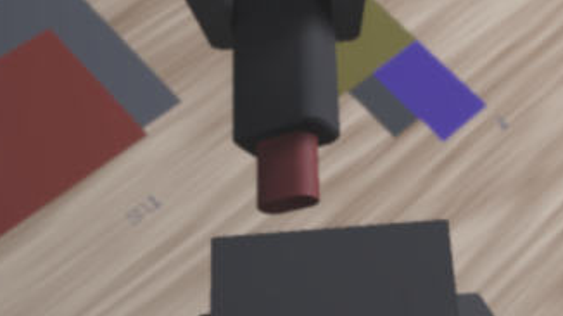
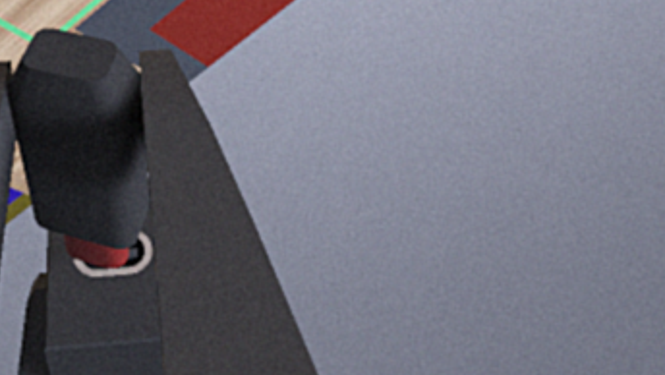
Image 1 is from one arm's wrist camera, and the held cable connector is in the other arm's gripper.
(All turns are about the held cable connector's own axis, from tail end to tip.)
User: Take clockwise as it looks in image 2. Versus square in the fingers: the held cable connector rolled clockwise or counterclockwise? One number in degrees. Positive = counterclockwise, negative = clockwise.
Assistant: -21.7
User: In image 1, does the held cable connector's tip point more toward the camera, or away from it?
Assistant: toward
